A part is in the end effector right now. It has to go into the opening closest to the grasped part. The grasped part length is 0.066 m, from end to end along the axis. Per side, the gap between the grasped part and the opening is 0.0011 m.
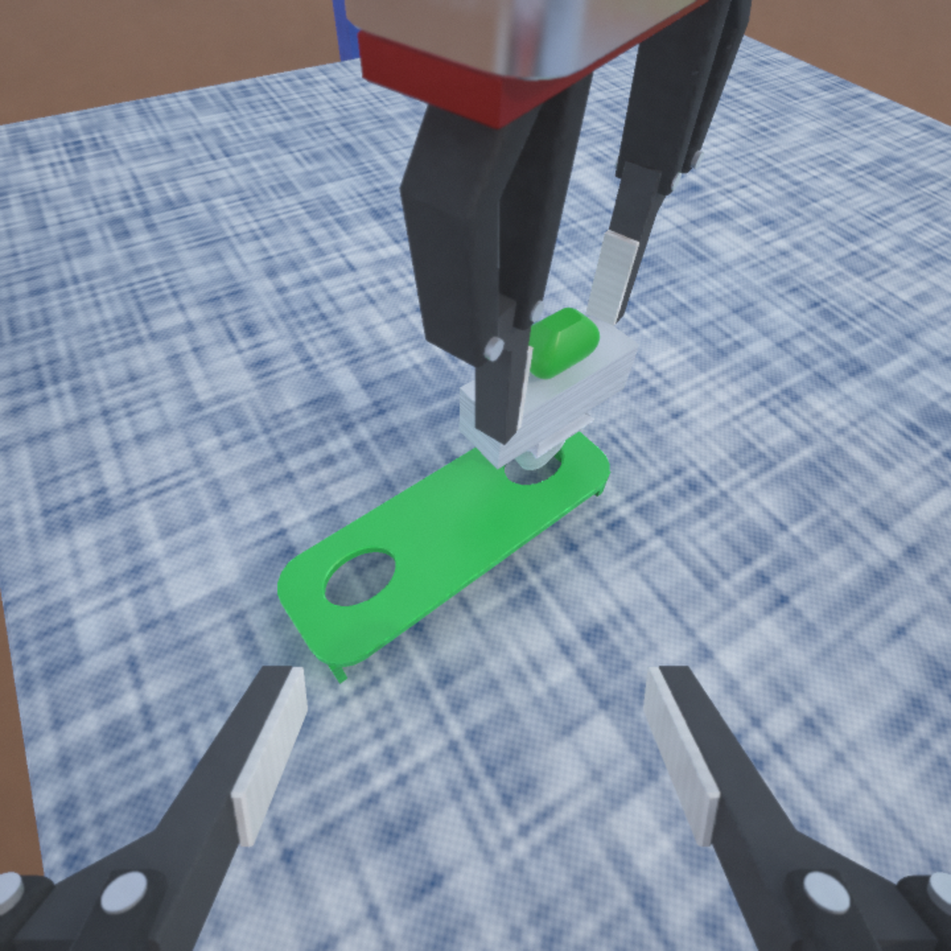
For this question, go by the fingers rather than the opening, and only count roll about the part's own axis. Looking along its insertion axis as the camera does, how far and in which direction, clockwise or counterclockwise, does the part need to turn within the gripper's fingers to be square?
It needs to turn 15° counterclockwise in the fingers.
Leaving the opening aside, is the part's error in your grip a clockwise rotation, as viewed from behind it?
Yes
